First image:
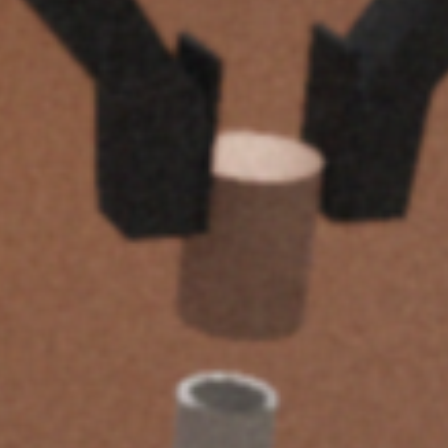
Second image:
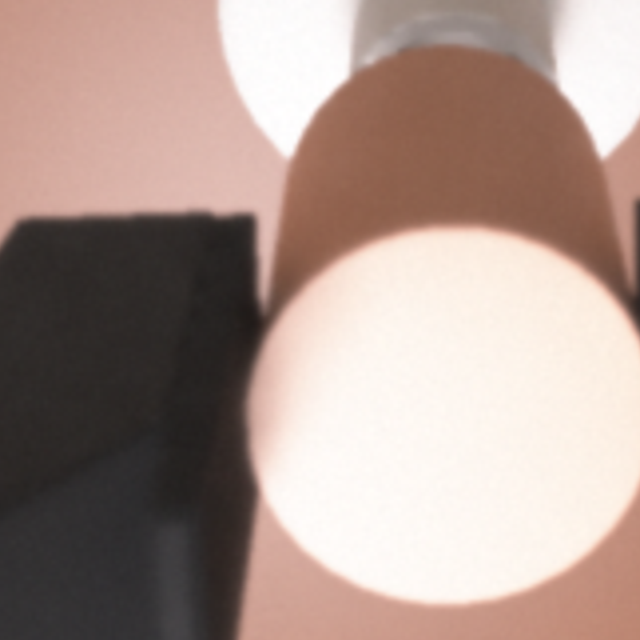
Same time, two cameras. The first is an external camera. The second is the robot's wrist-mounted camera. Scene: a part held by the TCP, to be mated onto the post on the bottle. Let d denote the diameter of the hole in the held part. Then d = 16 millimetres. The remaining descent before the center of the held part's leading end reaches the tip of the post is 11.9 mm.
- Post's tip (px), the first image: (227, 394)
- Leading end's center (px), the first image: (239, 316)
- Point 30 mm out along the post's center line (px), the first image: (246, 197)
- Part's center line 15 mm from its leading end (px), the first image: (249, 217)
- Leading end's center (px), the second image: (445, 195)
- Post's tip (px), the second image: (454, 118)
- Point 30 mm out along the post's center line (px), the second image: (464, 354)
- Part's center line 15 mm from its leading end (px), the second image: (449, 322)
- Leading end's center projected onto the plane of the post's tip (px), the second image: (443, 116)
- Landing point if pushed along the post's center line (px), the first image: (232, 394)
